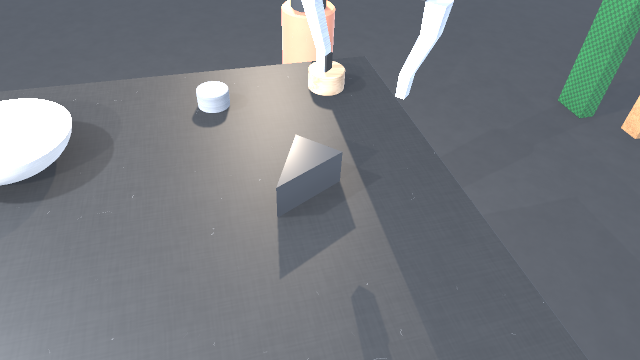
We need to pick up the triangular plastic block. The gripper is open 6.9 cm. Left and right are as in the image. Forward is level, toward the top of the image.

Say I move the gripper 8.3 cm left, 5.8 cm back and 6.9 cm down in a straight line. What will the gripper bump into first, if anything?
Nothing
